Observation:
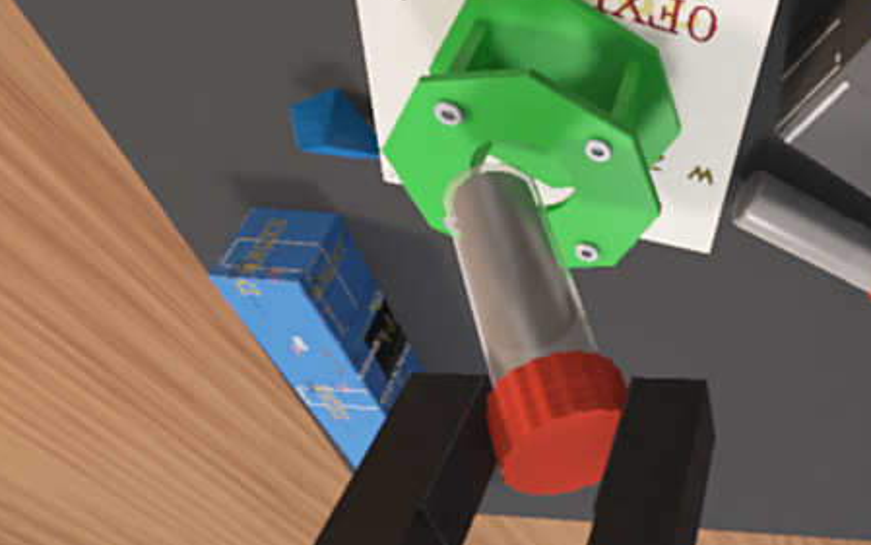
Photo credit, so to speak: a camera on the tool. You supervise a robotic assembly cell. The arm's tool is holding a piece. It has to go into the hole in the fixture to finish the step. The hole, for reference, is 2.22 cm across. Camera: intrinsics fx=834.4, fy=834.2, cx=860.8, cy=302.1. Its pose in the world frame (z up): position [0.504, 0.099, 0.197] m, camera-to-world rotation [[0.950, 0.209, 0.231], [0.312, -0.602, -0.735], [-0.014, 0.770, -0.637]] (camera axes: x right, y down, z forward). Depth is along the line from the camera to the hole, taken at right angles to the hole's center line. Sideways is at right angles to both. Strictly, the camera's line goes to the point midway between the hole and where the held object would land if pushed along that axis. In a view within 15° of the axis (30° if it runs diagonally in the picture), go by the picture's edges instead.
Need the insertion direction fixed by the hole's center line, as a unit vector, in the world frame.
[0.00, 0.00, -1.00]
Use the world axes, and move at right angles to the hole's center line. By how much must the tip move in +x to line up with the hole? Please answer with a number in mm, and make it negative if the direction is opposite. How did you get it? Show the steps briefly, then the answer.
Move right ≈ 4.3 mm, along [0.97, -0.25, 0.00]
Move away from the camera ≈ 4.0 mm, along [-0.25, -0.97, 0.00]
x: 4.3 × 0.97 + 4.0 × -0.25 = 3.2 mm
So: 3.2
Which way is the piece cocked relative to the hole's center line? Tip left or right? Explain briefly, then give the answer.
Tip at (491, 194)
50 mm back along its center line: (549, 374)
If it were straight, that would be at (405, 395)
The difference has a component of 123.8 px right
At about 6.17 px/mm, that's 123.8 / 6.17 = 20.1 mm
Its tail end leans asin(20.1 / 50) = 24° that way, so its tip points left
So: left
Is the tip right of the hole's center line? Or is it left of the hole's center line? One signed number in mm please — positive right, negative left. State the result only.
-4.3
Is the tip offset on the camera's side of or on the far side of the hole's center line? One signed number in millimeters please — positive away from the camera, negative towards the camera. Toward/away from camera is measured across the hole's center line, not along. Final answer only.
-4.0
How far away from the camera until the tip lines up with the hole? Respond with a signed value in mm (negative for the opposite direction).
4.0
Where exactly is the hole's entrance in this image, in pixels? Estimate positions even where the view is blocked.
(522, 178)
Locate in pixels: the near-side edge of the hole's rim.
(536, 146)
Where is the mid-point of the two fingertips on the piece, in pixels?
(569, 404)
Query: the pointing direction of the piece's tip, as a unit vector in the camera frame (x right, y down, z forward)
[-0.45, -0.71, 0.55]
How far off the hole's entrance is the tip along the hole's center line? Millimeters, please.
11.5 mm
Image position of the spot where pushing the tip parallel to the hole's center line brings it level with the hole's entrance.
(507, 158)
